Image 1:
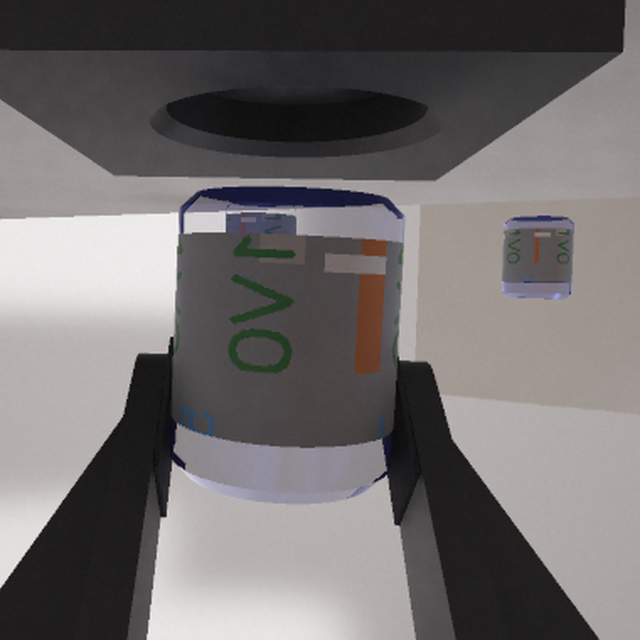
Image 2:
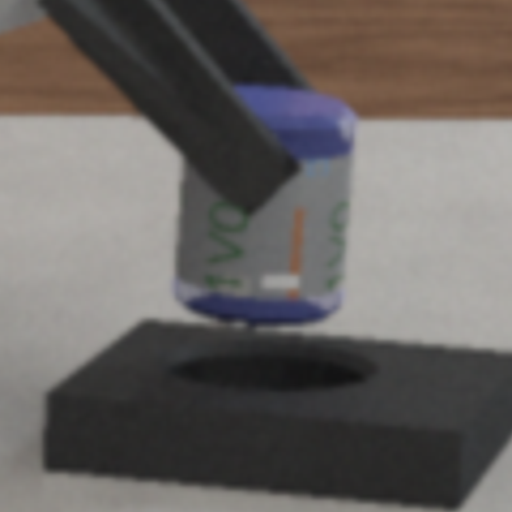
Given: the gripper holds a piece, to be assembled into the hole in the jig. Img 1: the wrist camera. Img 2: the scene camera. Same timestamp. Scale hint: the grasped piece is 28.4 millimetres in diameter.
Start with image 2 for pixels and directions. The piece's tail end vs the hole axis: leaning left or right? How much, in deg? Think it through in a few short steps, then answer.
Leading end at [256, 309]
30 mm back along its center line: [269, 132]
If it were straight, that would be at [264, 131]
The difference has a component of 5.2 px right
At about 6.02 px/mm, that's 5.2 / 6.02 = 0.9 mm
Its tail end leans asin(0.9 / 30) = 2° that way, so its leading end points left
Answer: 2° right

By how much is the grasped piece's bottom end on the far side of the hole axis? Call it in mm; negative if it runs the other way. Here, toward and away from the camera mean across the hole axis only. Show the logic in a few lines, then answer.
Image 2: leading end at [256, 309], hole at [267, 364]
Image 1: leading end at [291, 197], hole at [293, 129]
Let g be the gap along the axis, d the offset away from image 2's camera, and s the offset to the right in image 2
s ≈ -2.2 mm
In image 2 it looks 9.1 mm out along the axis: 0.98 g + 0.22 d = 9.1
In image 1 it looks -0.1 mm across the axis (right is positive): 0.98 d + 0.21 s = -0.1
Solving: g = 9.2 mm, d = 0.4 mm
Answer: 0.4

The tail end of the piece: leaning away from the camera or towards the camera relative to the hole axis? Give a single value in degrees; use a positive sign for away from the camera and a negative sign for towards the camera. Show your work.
If it were straight, the piece would be seen about 78° from end-on
It's seen about 77° from end-on
Its tail end leans 78 - 77 = 1° towards the camera, so its leading end points away from the camera
Answer: -1

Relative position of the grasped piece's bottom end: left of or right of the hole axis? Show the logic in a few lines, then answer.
Leading end at [256, 309], hole at [267, 364]
Gap along the axis ≈ 9.2 mm
Pushed straight in, it lands at [254, 363]
Its miss has a component of 13.2 px left
Scale that way ≈ 5.97 px/mm
Offset = 13.2 / 5.97 = 2.2 mm
Answer: left

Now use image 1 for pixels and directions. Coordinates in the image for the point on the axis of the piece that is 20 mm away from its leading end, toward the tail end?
[283, 353]

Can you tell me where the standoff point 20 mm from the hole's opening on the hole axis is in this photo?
[289, 282]

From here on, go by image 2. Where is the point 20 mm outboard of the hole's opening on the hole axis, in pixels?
[272, 246]

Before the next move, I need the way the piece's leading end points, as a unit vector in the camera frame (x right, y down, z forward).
[-0.08, 0.98, 0.17]

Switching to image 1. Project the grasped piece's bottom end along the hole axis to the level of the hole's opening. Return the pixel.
[293, 125]
